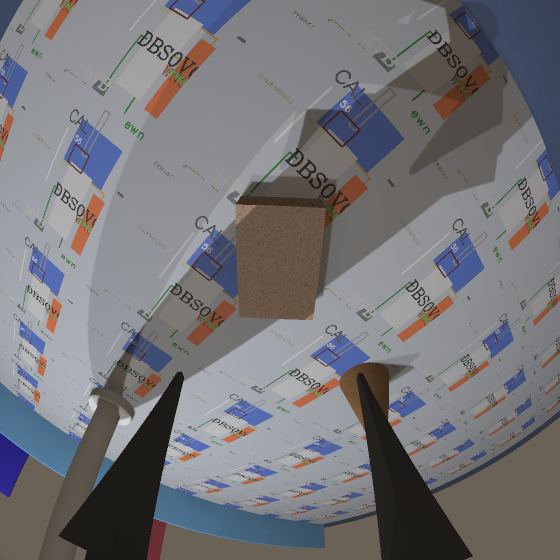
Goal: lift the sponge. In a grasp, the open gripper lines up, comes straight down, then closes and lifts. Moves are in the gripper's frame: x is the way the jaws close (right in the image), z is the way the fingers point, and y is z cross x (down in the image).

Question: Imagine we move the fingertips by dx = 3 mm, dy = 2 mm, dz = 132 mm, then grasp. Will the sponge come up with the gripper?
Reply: Yes
